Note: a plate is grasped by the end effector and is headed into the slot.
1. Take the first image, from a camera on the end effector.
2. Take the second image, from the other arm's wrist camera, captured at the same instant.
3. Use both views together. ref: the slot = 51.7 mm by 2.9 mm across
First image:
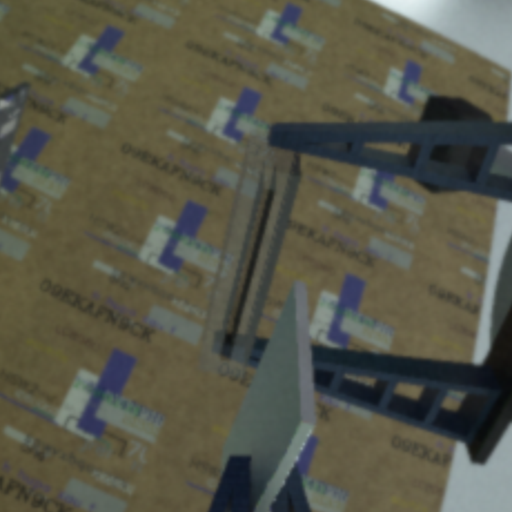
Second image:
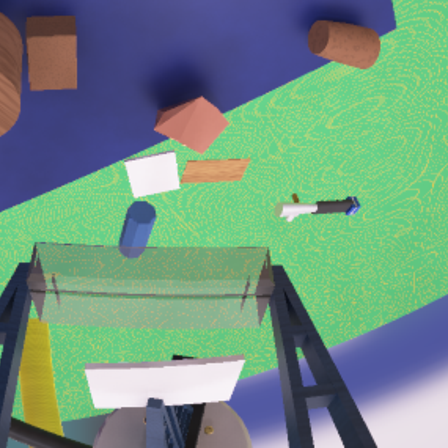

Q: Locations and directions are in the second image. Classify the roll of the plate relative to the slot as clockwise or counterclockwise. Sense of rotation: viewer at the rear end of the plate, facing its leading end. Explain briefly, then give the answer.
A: Across its leading end, its midline runs from (84, 366) to (244, 356)
Matched to the slot, that would run from (85, 360) to (245, 362)
So it's rolled about 5° clockwise
Answer: Clockwise

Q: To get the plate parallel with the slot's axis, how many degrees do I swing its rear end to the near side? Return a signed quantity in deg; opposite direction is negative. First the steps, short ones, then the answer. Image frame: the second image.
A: Leading end at (165, 363)
30 mm back along its center line: (162, 394)
If it were straight, that would be at (162, 393)
The difference has a component of 0.8 px to the near side
At about 2.41 px/mm, that's 0.8 / 2.41 = 0.3 mm
Its rear end leans asin(0.3 / 30) = 1° that way, so its leading end points to the far side
Answer: -1

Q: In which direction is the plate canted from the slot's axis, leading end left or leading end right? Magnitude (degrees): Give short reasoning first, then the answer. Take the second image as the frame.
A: Leading end at (165, 363)
30 mm back along its center line: (162, 394)
If it were straight, that would be at (162, 393)
The difference has a component of 0.0 px right
At about 2.74 px/mm, that's 0.0 / 2.74 = 0.0 mm
Its rear end leans asin(0.0 / 30) = 0° that way
Answer: 0°

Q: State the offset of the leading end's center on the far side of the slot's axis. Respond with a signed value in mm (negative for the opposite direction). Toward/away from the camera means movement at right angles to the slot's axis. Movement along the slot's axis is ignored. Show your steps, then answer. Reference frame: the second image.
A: The second image: leading end at (165, 363), slot at (150, 309)
The first image: leading end at (260, 373), slot at (245, 281)
Let g be the gap along the axis, d the offset away from the second image's camera, and s the offset to the right in the second image
s ≈ 5.2 mm
In the second image it looks 18.1 mm out along the axis: 0.49 g - 0.87 d + 0.03 s = 18.1
In the first image it looks 4.9 mm across the axis (right is positive): -0.99 d - 0.14 s = 4.9
Solving: g = 26.5 mm, d = -5.7 mm
Answer: -5.7

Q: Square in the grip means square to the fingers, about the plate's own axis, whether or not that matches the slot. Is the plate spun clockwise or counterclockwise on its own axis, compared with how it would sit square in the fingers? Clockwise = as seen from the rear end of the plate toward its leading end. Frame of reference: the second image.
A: Clockwise

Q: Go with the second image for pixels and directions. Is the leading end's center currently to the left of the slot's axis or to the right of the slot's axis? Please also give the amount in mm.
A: 5.2 mm right

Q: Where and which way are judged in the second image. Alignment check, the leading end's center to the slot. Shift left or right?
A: Left

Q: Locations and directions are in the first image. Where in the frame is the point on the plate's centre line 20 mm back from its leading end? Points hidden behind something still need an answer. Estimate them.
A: (259, 438)

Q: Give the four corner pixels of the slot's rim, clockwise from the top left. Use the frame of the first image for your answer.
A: (263, 188), (275, 190), (229, 361), (218, 359)

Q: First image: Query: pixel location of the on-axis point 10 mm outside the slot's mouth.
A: (243, 305)

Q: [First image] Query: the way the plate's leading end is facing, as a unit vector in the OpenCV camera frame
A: [0.05, -0.43, 0.90]

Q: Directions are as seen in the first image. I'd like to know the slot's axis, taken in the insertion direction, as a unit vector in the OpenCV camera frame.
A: [0.06, -0.43, 0.90]

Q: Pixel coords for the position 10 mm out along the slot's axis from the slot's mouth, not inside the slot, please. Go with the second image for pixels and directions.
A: (150, 325)

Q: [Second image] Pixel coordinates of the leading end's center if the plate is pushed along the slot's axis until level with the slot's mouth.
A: (168, 327)

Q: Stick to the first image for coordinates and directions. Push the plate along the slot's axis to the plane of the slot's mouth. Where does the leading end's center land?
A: (263, 303)

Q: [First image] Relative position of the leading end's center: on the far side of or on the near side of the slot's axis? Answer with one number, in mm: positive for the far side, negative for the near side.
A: +6.1

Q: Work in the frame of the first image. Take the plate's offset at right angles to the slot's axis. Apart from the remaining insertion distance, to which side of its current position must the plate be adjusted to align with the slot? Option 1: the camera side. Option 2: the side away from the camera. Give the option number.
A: 1

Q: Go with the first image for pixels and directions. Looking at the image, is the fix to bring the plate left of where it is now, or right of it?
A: The fix is to bring it left.
